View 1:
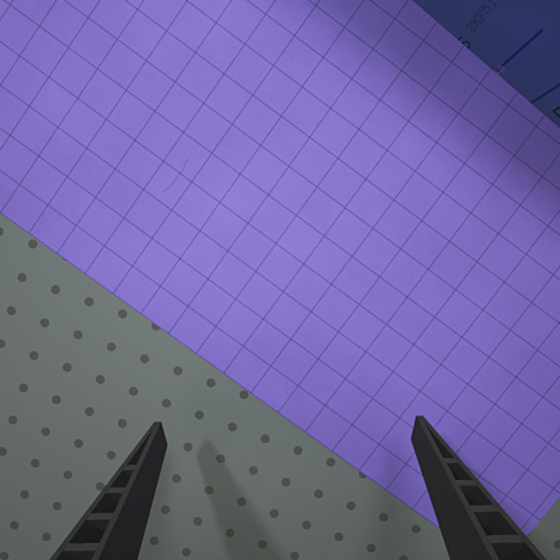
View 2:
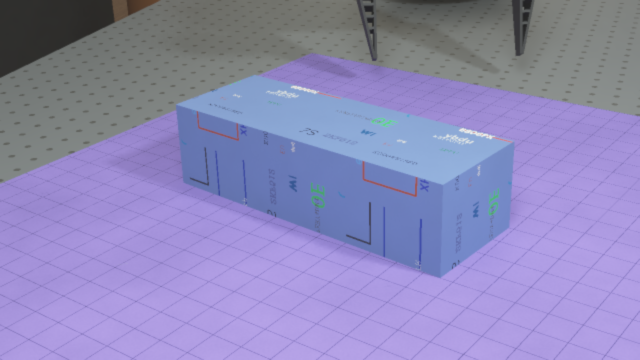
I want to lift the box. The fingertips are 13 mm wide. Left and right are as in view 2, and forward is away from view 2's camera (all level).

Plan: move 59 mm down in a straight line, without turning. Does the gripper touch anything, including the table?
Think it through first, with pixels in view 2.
Path of the gripper's tip: (447, 57) to (444, 138)
Height above the table: 17 mm to -42 mm
After 15 mm, a finger hits the table at (516, 76).
Answer: Yes.
